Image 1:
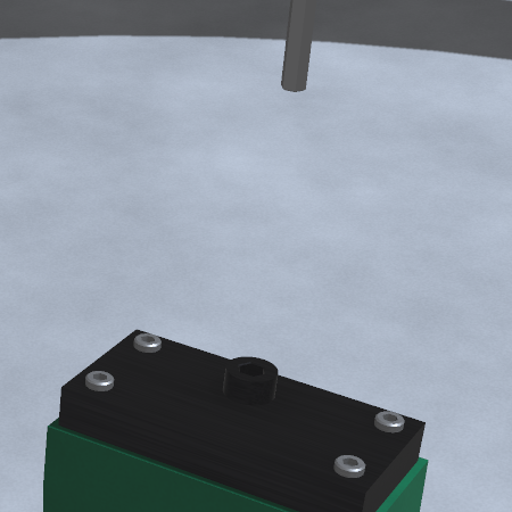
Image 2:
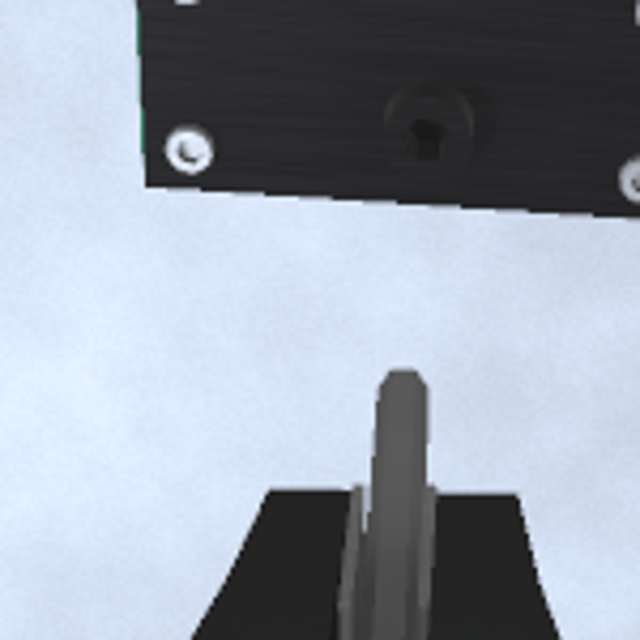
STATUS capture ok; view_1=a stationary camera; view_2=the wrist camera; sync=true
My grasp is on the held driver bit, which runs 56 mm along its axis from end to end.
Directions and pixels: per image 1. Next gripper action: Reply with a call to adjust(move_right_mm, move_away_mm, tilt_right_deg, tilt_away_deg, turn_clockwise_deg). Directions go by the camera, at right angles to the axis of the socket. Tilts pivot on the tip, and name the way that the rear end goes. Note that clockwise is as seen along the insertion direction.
adjust(-0.3, 0.1, 1, 0, 2)
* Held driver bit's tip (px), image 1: x=293, y=88
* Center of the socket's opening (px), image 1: x=252, y=369
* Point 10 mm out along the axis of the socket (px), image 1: x=258, y=323
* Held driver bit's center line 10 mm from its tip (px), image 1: x=299, y=33
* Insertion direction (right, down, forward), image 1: [-0.05, 0.86, 0.51]
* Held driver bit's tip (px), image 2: x=403, y=387
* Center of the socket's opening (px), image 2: x=427, y=141
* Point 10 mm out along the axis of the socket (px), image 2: x=424, y=177
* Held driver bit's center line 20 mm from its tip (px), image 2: x=397, y=500
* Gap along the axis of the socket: 57 mm
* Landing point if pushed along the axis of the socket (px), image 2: x=425, y=141
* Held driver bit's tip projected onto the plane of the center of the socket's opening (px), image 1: x=253, y=369
